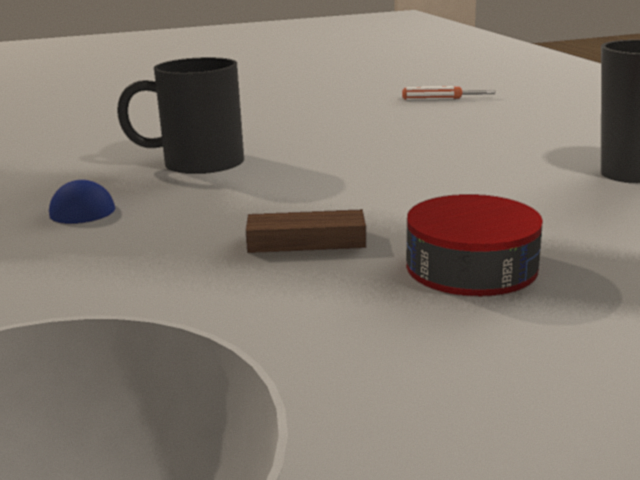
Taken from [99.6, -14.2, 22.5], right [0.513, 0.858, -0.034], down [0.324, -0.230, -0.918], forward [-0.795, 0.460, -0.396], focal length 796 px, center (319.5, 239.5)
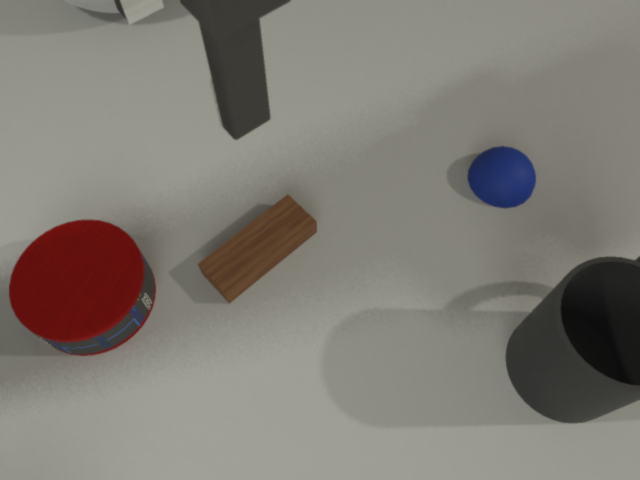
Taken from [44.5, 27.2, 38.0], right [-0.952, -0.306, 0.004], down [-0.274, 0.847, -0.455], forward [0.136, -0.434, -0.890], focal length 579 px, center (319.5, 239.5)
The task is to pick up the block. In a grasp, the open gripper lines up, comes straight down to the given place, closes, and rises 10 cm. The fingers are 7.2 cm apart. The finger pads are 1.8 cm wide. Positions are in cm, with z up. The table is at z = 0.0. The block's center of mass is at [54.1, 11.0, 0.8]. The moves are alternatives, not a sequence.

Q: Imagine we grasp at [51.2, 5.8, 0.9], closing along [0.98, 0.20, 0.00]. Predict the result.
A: A finger catches its edge, and pushes it aside.

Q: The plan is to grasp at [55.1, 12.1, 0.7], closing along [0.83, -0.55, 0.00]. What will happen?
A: It's held firmly, and lifts cleanly.

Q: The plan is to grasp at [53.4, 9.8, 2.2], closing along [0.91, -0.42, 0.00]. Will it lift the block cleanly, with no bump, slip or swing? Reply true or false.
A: false
